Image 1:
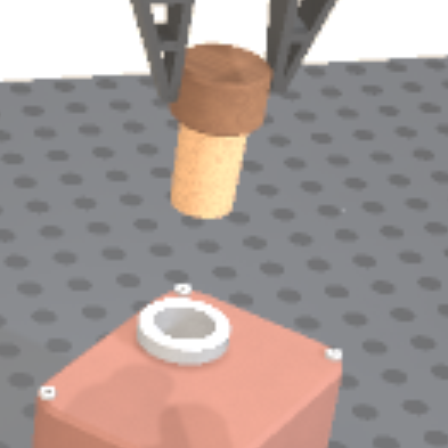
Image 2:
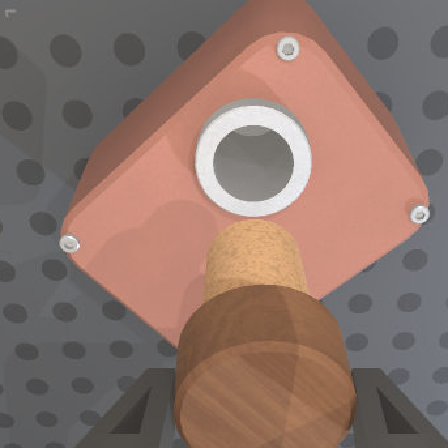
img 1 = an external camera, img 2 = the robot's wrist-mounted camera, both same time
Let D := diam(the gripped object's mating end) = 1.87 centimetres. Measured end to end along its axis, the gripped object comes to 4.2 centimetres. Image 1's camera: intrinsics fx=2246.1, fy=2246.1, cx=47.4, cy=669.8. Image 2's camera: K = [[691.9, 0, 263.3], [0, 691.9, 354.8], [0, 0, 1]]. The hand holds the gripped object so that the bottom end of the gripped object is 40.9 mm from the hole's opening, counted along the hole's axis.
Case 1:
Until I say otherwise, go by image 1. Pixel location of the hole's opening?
[184, 323]
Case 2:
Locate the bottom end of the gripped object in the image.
[201, 202]
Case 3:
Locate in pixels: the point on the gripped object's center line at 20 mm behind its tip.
[212, 138]
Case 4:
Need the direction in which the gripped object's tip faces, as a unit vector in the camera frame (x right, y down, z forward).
[-0.11, 0.75, 0.65]
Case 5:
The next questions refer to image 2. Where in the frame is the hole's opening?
[253, 164]
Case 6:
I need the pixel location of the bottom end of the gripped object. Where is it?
[253, 261]
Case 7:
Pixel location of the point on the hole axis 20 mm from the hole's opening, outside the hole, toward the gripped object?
[254, 204]
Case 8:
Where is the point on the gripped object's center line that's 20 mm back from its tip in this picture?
[258, 324]
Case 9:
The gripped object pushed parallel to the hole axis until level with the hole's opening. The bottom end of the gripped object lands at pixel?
[251, 169]
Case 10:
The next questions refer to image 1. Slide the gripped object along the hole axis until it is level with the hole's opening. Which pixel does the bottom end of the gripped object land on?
[184, 325]
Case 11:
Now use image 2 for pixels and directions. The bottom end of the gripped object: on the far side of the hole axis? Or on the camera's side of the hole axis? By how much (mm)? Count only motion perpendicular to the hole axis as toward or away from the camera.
1.2 mm to the far side
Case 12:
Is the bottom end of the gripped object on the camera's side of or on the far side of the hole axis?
far side
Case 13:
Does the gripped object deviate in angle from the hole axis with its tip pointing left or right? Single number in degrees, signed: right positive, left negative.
-2
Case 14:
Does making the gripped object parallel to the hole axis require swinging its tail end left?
yes
